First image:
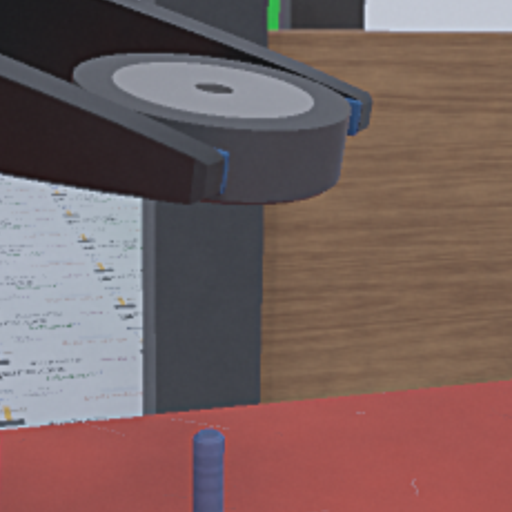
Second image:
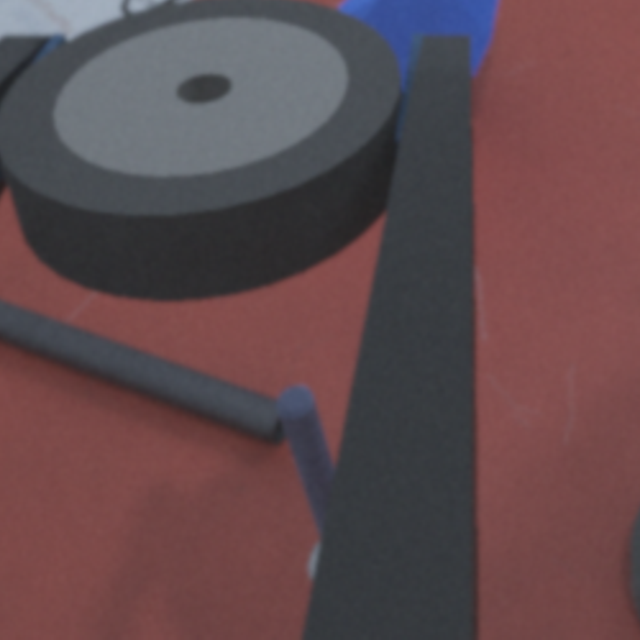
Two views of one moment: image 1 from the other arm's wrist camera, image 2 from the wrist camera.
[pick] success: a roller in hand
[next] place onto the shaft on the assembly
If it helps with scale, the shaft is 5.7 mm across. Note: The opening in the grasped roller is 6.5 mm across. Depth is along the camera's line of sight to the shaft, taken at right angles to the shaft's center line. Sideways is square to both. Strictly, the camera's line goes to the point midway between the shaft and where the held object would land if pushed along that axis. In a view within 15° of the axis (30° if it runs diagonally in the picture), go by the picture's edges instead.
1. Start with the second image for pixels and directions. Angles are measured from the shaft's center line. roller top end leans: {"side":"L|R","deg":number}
{"side":"R","deg":6}

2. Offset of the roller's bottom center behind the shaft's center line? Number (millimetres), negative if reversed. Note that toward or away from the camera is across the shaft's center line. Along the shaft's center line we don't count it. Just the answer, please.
-1.1

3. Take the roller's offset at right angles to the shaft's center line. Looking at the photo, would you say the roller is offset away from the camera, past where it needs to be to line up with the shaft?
No

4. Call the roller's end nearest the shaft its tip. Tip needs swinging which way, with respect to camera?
Away from the camera.

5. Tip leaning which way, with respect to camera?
Toward the camera.
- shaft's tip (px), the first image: (208, 433)
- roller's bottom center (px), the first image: (205, 158)
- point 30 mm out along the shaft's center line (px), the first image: (210, 273)
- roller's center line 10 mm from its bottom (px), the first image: (212, 101)
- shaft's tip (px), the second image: (294, 398)
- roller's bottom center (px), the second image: (218, 172)
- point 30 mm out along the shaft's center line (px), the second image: (254, 270)
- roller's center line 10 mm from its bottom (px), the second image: (207, 104)
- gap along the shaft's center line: 50.1 mm
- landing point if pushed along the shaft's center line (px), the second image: (292, 405)
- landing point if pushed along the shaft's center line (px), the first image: (203, 431)

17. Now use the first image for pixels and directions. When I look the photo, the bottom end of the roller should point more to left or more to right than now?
right

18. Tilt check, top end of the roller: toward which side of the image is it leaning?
Right
